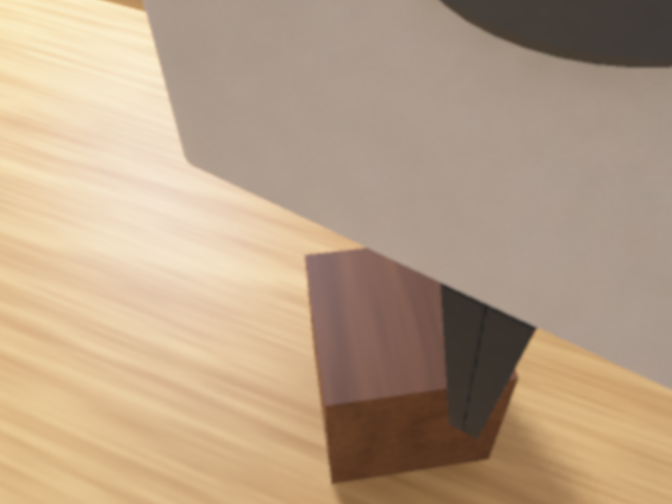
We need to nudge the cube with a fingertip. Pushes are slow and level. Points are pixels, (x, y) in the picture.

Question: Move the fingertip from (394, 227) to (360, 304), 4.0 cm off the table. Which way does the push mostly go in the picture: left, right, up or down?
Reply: down

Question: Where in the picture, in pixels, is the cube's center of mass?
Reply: (400, 361)

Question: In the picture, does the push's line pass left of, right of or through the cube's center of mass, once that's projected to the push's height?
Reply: Left of it

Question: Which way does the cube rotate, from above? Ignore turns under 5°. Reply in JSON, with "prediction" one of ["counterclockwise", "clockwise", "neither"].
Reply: {"prediction": "counterclockwise"}
